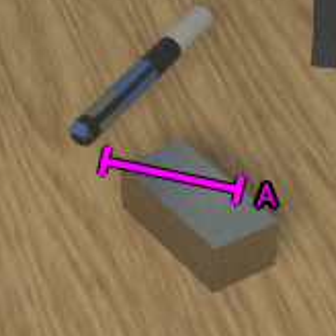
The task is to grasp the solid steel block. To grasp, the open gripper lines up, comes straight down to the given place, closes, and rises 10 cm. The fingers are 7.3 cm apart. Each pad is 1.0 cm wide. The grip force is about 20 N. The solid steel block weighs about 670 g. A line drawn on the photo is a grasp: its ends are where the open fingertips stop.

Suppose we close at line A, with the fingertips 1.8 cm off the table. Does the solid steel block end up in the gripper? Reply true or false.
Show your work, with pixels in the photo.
Open fingertips: (104, 160) and (238, 189)
Way in: clear.
The fingers overlap it by 1.0 cm from their tips.
They meet a corner or a slope.
That's too steep for friction to hold.
Answer: false
